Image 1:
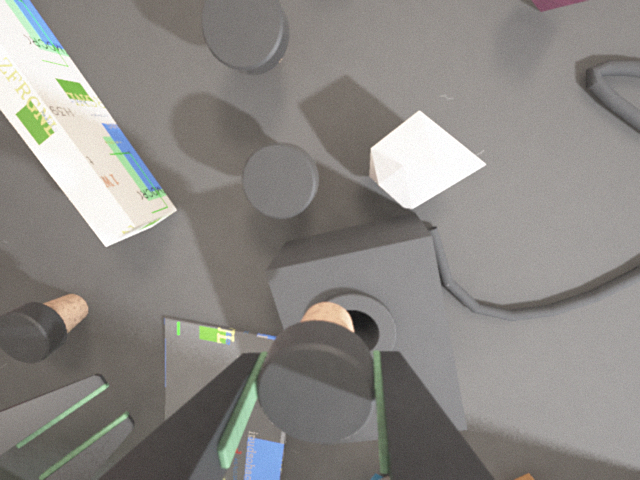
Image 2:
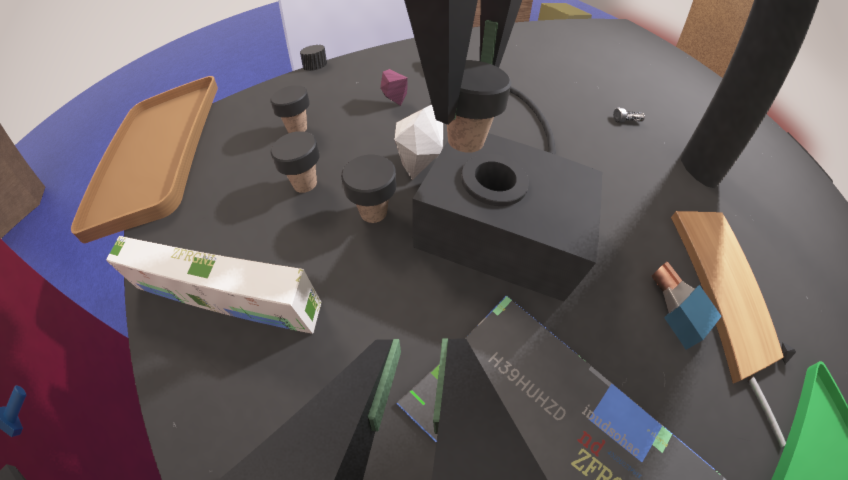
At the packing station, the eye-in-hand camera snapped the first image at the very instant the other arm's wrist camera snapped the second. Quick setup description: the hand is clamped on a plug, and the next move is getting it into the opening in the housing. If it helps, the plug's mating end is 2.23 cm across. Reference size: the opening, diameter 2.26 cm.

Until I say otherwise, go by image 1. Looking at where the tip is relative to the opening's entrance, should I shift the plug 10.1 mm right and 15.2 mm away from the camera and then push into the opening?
Yes. It's already straight, so go ahead.
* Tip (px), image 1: [327, 324]
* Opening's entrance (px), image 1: [352, 333]
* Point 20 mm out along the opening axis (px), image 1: [351, 363]
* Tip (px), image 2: [465, 141]
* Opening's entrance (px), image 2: [495, 175]
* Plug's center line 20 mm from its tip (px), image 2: [470, 106]
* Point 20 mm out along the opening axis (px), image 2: [503, 146]
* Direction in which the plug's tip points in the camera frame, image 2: [-0.02, 0.59, 0.81]
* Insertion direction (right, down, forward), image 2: [-0.02, 0.59, 0.81]
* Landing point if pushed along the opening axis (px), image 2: [461, 171]
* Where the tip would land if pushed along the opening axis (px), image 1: [331, 298]

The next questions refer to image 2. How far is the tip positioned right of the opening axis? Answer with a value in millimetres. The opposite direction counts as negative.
-18.1

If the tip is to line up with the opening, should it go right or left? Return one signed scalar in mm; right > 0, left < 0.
18.1
